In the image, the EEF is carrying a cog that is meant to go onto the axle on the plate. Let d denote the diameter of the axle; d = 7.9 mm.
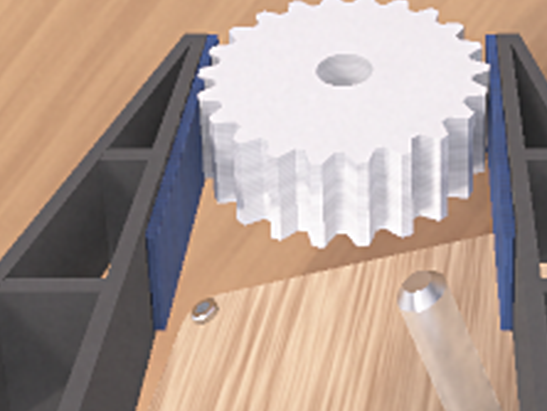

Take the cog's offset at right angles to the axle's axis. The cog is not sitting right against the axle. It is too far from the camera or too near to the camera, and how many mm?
Too far from the camera, by 4 mm.

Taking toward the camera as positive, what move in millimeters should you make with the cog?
4 mm

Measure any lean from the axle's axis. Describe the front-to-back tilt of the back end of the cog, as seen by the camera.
Leaning toward the camera

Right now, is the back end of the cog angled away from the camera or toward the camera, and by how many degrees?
Toward the camera, 9 degrees

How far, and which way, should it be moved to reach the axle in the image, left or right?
1 mm right

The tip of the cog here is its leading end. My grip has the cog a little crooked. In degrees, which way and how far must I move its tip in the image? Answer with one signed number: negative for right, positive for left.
-18°

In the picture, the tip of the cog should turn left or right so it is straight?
right

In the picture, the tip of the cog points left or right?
left
